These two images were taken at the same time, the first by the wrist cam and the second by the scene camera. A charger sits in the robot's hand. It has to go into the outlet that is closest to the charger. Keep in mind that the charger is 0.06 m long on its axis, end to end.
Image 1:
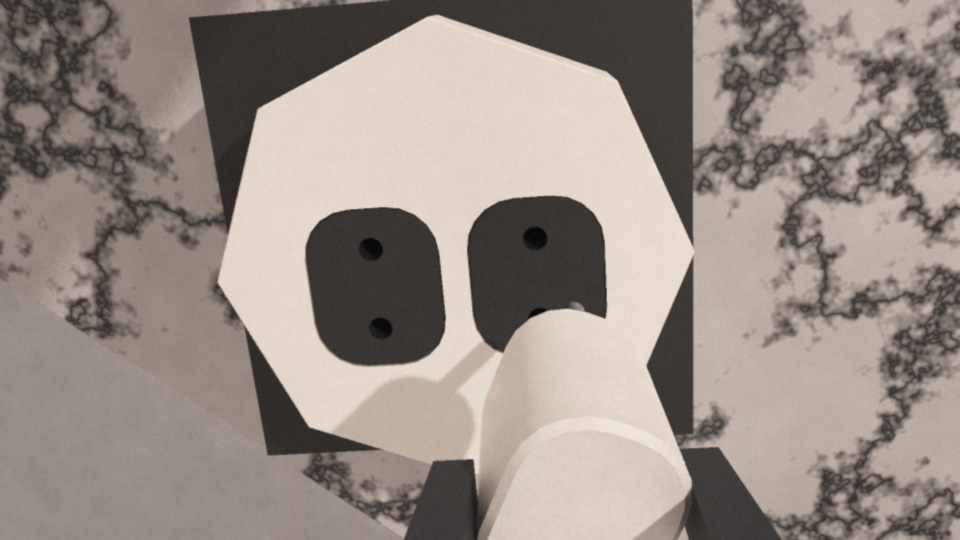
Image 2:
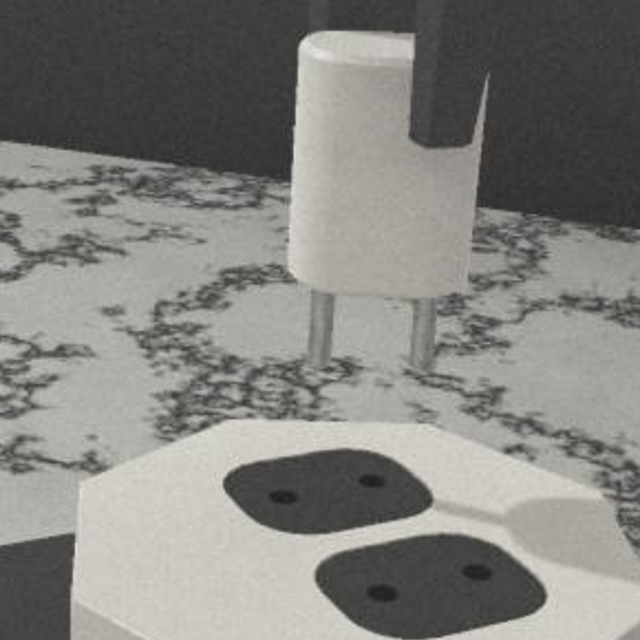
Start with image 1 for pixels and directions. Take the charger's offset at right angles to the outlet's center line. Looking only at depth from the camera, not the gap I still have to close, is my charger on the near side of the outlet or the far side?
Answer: It's on the far side.
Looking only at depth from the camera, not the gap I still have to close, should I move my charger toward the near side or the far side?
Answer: Toward the near side.
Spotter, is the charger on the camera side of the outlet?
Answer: No
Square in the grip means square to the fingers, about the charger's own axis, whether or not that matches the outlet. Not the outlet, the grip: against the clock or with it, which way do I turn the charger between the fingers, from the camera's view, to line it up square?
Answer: against
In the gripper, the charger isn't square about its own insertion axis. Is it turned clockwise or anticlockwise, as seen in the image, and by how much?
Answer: clockwise, 25°
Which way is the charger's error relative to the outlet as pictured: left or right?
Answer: Right
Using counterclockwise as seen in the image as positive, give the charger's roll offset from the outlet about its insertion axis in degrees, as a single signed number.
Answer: -25
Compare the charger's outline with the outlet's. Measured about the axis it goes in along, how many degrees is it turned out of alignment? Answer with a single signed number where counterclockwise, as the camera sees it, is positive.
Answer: -25 degrees
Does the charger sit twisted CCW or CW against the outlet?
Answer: It sits twisted 25° CW.
